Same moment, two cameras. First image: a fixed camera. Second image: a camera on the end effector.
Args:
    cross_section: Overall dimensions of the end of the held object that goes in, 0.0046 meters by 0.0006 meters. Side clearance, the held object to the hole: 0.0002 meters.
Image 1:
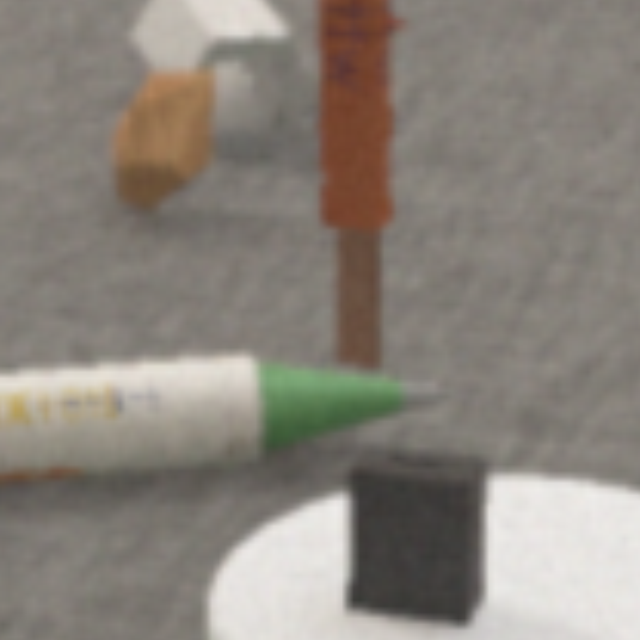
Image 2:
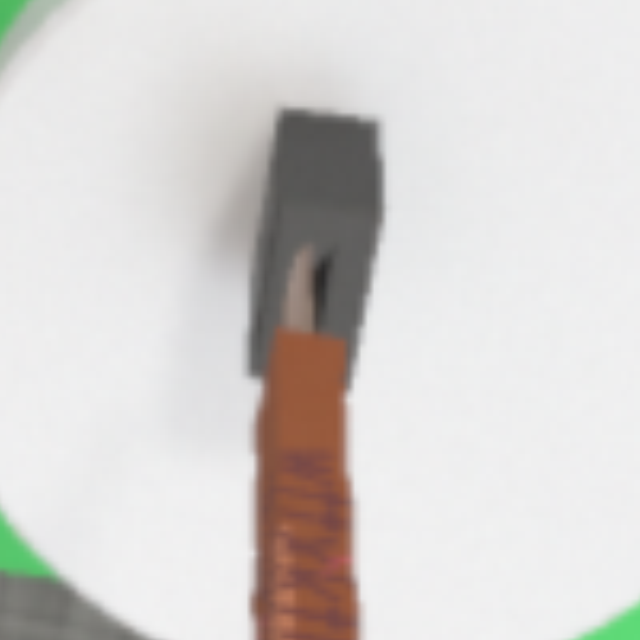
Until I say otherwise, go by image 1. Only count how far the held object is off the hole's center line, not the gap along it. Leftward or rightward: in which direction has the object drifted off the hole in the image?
Leftward

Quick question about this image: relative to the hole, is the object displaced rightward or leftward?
It's displaced leftward.

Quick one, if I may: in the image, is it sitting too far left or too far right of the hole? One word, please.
left
